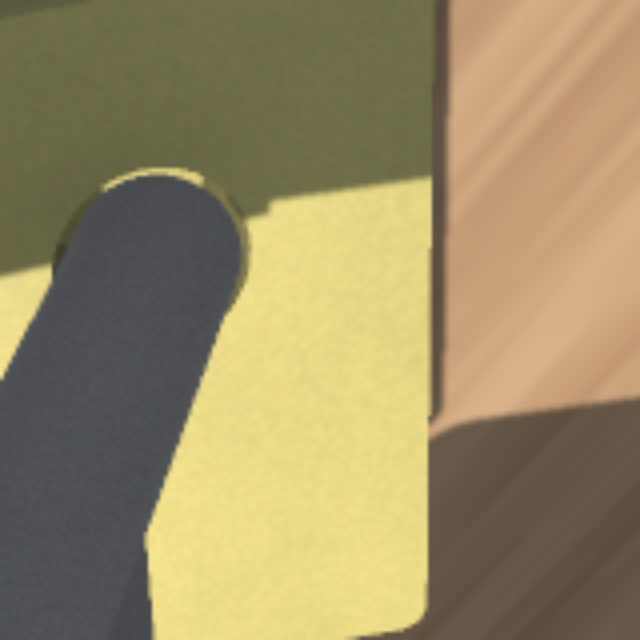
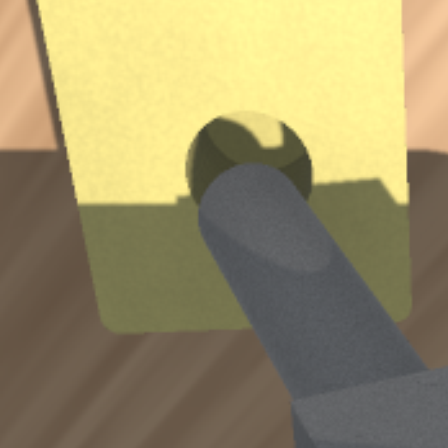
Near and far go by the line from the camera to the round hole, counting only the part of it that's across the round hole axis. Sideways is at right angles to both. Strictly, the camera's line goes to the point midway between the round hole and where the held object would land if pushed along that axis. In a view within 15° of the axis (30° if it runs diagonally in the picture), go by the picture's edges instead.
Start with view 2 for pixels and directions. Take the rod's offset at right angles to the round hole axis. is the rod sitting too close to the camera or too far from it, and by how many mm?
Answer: too far from the camera, 3.1 mm
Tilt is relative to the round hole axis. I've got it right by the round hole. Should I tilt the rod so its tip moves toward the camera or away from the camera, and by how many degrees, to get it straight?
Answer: Tip toward the camera, 5°
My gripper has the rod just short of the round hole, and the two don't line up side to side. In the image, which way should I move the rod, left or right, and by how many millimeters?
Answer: Left, 0.8 mm
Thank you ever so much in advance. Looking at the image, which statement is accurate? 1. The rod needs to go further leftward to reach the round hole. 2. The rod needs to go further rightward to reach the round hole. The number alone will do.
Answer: 1
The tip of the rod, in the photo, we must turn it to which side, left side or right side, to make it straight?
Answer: right
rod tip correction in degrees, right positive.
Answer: 19
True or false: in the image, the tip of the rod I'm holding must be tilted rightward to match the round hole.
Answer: True
